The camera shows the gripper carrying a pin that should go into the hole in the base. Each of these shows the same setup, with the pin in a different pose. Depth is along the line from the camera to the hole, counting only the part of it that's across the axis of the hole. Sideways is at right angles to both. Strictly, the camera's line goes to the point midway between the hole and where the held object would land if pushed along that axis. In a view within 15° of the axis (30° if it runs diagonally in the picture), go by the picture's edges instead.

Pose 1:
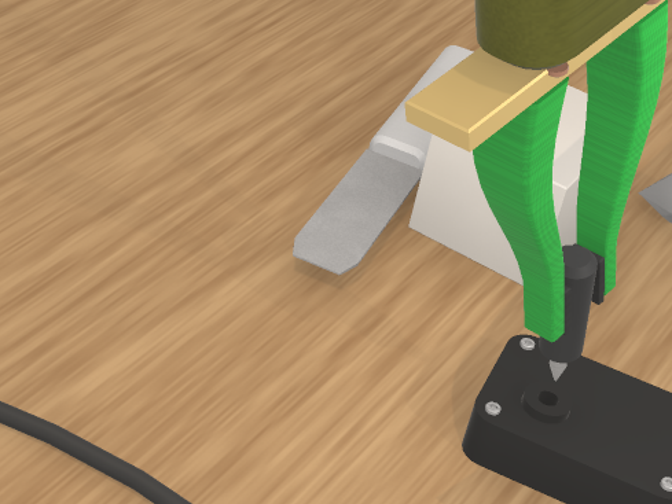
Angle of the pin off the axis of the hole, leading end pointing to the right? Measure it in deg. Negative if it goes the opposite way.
6
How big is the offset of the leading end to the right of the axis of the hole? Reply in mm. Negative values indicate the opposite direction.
0.2
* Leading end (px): (555,379)
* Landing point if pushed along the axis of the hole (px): (549,397)
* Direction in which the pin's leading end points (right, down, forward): [0.04, 0.71, 0.70]

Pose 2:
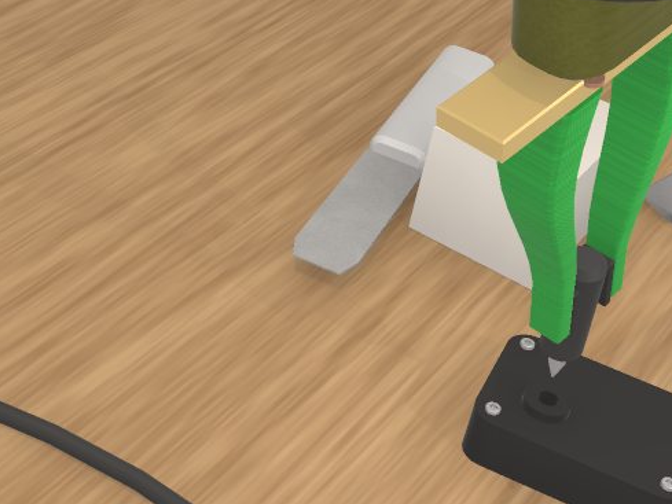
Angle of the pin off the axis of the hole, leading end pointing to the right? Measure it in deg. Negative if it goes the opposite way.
2
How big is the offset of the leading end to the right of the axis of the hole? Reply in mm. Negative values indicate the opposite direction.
-0.9
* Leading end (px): (552,375)
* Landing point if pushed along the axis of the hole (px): (543,401)
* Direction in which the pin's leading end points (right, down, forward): [-0.02, 0.67, 0.74]

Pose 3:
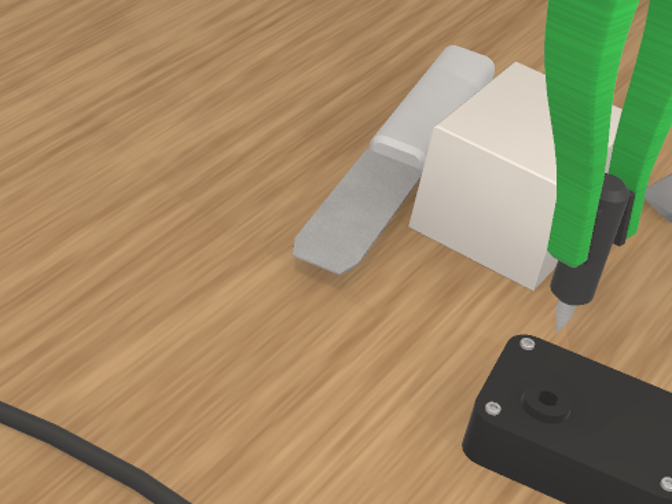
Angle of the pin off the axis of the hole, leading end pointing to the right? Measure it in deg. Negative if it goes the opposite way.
0
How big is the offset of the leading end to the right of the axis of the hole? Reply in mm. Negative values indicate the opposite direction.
-3.6
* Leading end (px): (557,332)
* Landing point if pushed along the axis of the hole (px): (536,391)
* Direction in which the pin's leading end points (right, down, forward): [-0.15, 0.81, 0.57]

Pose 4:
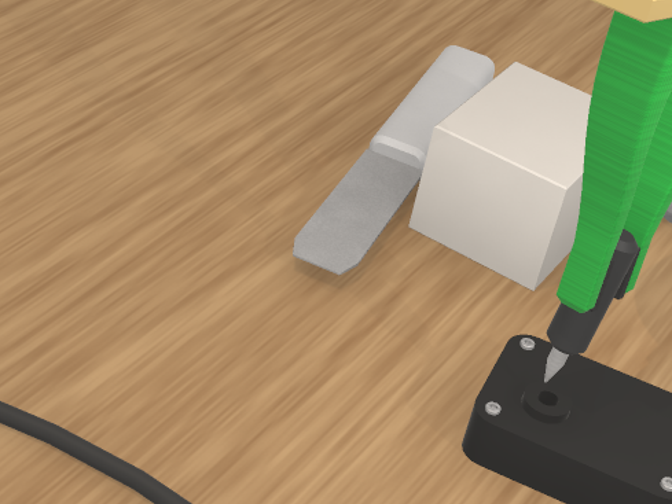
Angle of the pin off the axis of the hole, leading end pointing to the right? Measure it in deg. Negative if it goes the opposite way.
-7
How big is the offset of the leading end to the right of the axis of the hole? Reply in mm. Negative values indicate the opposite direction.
-2.3
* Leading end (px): (545,381)
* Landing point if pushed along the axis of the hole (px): (542,390)
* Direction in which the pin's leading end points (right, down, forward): [-0.31, 0.83, 0.46]
